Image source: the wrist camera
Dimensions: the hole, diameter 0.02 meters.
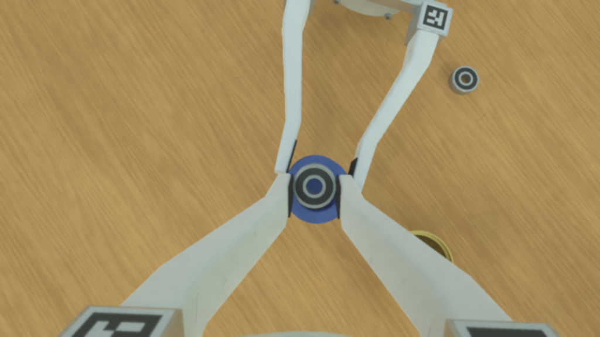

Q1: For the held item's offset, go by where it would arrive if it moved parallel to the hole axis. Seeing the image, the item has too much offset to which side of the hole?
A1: The left
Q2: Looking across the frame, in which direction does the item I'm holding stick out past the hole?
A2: To the left.
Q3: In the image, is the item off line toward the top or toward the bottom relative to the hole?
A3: Toward the top
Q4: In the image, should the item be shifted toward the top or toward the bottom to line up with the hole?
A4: Toward the bottom
